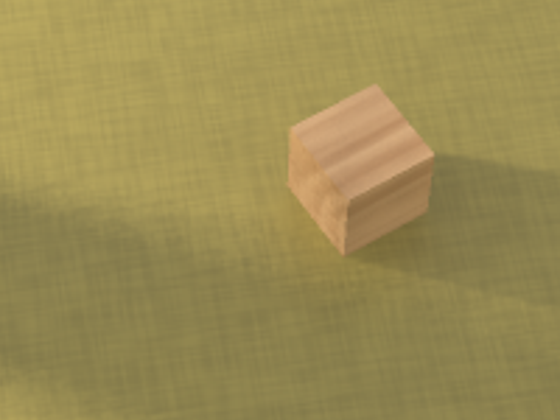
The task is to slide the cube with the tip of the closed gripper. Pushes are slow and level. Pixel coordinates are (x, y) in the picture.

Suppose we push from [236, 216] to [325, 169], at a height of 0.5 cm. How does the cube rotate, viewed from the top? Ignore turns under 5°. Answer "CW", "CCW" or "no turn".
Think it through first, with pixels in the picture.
In the picture, it goes mostly right.
The center of mass is at [359, 170]. Projected to the push's height, it's at [357, 190].
The push's line passes above the center of mass.
Pushing right, above the center of mass, turns it clockwise.
Answer: CW
